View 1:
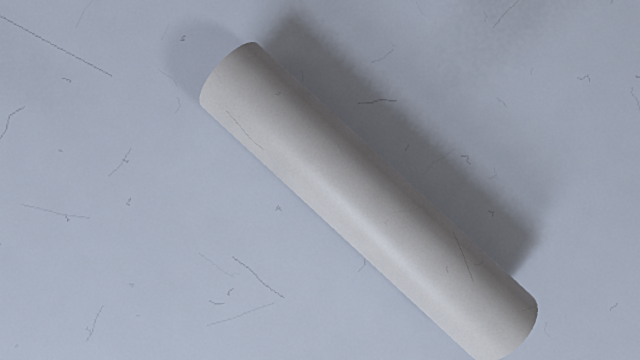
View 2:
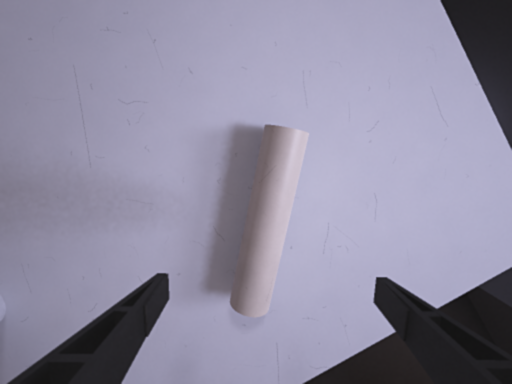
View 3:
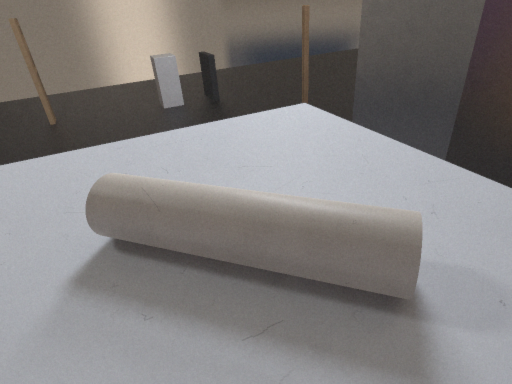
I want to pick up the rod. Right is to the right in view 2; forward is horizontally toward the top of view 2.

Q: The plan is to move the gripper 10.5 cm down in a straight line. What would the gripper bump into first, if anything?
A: Nothing
